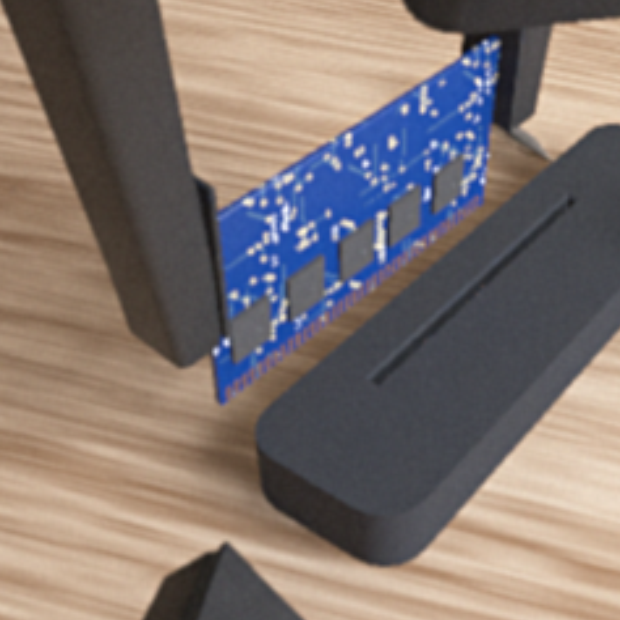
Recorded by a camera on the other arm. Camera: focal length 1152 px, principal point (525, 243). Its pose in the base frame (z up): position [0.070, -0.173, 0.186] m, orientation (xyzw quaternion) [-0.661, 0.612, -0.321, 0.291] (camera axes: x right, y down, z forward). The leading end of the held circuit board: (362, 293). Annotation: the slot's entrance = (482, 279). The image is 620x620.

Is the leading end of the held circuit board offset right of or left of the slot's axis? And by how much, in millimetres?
26.1 mm left
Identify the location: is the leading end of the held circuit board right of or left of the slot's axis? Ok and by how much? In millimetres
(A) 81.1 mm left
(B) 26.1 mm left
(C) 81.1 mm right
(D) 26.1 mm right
B
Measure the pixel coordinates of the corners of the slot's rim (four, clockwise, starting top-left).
(373, 374), (565, 198), (572, 201), (381, 378)
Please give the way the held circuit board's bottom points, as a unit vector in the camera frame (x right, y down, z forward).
[-0.10, 0.72, 0.68]
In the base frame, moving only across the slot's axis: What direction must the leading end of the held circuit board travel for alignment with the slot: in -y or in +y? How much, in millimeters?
24.3 mm -y
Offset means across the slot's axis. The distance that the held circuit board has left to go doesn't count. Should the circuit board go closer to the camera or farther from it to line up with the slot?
Farther
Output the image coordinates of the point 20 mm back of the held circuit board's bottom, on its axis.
(363, 223)
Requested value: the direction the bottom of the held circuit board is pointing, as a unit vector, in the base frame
[0.08, 0.04, -1.00]
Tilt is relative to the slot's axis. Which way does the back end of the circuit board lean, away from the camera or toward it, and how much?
Toward the camera, 4.9 degrees.
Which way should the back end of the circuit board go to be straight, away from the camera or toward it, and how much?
Away from the camera, 4.9 degrees.
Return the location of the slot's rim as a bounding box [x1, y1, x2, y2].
[373, 198, 572, 378]
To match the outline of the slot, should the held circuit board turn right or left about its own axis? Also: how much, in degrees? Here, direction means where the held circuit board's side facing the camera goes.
3.9° right
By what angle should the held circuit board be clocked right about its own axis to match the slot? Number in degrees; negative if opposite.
3.9
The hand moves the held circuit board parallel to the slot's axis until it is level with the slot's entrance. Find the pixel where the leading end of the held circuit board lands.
(363, 328)
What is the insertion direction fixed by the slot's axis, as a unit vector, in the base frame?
[0.00, 0.00, -1.00]
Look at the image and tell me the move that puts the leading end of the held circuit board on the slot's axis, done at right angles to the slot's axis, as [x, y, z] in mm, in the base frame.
[19.3, -24.3, 0.0]
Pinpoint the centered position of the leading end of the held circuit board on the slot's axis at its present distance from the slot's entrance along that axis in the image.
(484, 245)
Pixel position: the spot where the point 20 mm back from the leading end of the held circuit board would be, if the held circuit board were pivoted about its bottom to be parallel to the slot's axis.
(360, 217)
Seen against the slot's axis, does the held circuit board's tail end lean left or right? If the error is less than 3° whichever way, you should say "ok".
ok
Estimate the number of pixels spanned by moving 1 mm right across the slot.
4.4
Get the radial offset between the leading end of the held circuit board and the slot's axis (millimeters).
31.0
